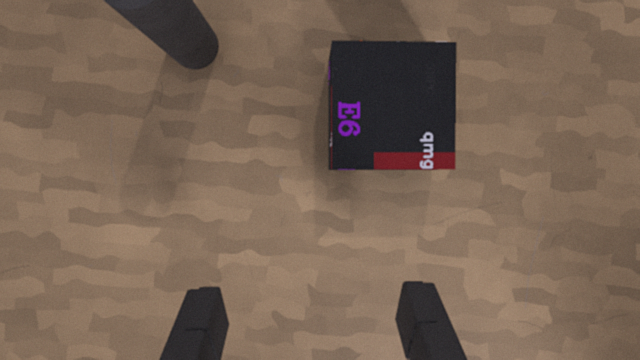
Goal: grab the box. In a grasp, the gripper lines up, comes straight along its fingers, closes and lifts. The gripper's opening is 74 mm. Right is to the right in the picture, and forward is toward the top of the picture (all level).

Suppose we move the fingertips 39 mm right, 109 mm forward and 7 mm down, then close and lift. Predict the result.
The fingers miss it, and close on air.

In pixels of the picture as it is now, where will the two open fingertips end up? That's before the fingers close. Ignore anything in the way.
(317, 54) and (481, 53)

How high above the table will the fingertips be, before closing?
39 mm

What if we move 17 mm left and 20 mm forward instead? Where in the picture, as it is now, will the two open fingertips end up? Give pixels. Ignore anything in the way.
(183, 260) and (358, 256)

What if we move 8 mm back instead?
(225, 324) and (398, 318)

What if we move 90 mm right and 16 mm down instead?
(421, 289) and (569, 285)

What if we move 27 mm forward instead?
(224, 243) and (398, 239)
